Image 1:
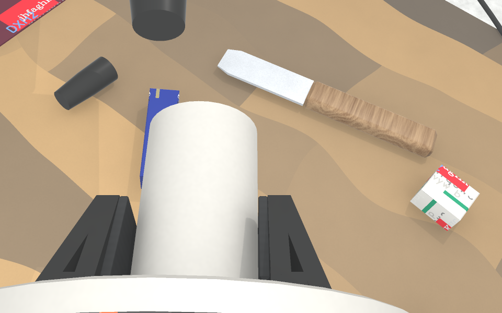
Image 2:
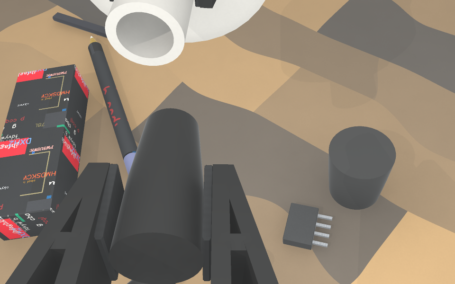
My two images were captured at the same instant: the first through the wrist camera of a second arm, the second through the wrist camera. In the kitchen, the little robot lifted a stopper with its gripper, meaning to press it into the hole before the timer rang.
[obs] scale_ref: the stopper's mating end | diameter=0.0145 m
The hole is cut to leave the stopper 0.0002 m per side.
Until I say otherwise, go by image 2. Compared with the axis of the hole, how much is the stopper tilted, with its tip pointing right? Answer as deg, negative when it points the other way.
-2
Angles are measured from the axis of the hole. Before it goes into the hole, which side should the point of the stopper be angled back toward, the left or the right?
It should be angled back toward the right.
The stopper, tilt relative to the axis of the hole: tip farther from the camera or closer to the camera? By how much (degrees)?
Farther, 11 degrees
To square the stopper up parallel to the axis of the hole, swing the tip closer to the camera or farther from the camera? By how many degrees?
Closer, 11 degrees
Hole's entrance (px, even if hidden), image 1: [203, 133]
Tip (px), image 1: [158, 26]
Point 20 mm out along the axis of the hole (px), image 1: [208, 55]
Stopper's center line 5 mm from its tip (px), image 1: [158, 7]
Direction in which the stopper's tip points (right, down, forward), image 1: [0.09, 0.93, -0.34]
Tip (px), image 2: [172, 129]
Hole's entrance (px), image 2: [145, 36]
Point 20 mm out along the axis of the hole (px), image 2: [128, 92]
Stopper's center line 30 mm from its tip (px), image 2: [158, 246]
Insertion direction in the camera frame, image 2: [0.08, -0.80, 0.60]
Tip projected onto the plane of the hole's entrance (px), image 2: [189, 41]
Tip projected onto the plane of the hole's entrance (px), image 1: [144, 135]
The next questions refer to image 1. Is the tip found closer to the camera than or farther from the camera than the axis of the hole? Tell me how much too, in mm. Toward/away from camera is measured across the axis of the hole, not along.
Farther, 2.8 mm
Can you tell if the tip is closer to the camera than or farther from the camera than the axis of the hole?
Farther
